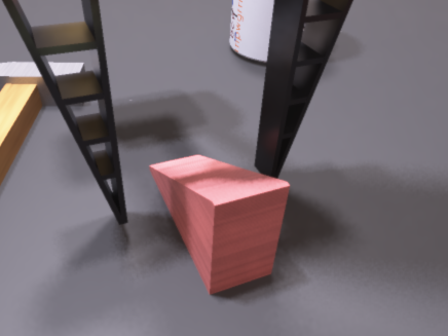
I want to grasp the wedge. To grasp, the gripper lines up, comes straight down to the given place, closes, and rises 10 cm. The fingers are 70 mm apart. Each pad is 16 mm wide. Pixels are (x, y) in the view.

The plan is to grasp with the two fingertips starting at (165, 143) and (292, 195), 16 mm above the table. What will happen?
It slips out of the fingers as they lift.
